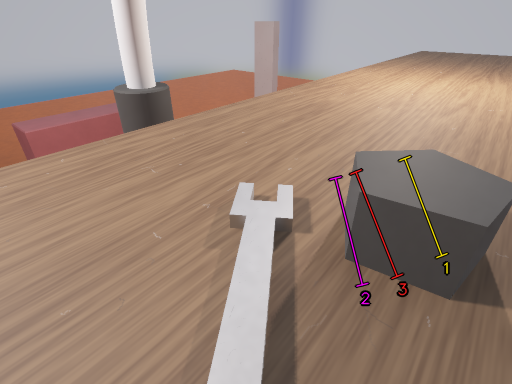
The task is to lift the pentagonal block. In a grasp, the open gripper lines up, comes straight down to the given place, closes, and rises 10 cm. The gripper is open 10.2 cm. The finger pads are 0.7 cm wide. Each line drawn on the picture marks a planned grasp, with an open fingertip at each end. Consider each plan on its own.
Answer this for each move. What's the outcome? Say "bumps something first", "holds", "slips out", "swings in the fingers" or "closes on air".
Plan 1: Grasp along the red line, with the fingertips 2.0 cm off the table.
holds
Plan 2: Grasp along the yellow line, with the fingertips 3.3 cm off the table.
holds
